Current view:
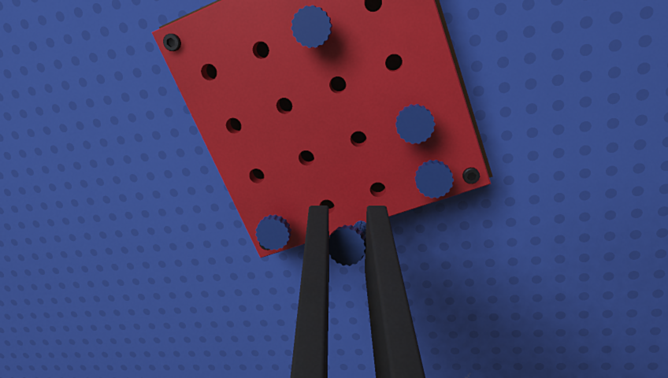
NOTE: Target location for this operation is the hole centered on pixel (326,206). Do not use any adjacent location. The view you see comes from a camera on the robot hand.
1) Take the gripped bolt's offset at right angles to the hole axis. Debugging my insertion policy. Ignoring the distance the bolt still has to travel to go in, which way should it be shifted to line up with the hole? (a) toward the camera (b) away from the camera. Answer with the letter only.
a
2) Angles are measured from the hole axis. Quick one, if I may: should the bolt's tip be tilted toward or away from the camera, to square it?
Toward
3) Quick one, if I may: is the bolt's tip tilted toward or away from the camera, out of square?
Away
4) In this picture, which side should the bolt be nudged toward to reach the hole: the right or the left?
It should be nudged toward the left.
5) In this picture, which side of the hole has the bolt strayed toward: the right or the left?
It has strayed toward the right.
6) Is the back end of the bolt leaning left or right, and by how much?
Left, 10°
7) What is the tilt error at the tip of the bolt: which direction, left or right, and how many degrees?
Right, 10°
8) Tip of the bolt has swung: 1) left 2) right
2
